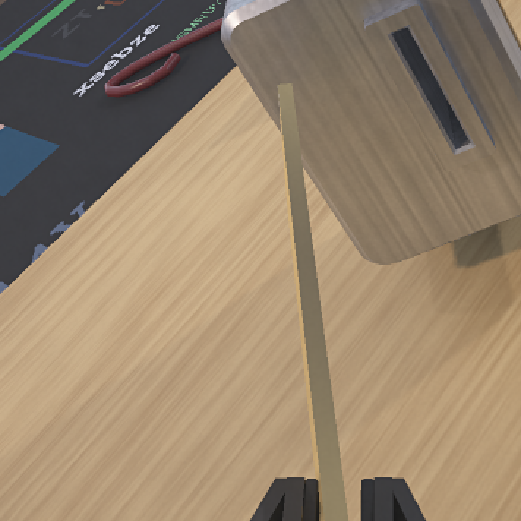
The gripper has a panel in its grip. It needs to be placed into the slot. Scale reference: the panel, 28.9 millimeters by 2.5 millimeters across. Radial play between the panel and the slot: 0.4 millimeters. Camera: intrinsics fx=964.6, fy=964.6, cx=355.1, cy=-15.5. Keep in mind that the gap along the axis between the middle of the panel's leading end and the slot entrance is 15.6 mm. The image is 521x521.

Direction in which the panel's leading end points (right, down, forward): [-0.13, -0.51, 0.85]
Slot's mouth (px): x=432, y=92
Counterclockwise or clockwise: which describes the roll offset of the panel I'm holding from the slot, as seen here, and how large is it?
Clockwise, 25°.
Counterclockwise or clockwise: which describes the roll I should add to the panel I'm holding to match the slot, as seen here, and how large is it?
Counterclockwise, 25°.
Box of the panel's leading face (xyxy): [277, 82, 300, 209]
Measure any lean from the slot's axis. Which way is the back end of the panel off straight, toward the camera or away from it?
Away from the camera, by 4°.
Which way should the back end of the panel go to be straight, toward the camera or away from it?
Toward the camera, by 4°.
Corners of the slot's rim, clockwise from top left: x=391, y=35, x=407, y=28, x=471, y=145, x=455, y=151
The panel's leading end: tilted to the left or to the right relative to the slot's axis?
Left
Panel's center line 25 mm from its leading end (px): x=301, y=254
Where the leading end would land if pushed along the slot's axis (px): x=292, y=99
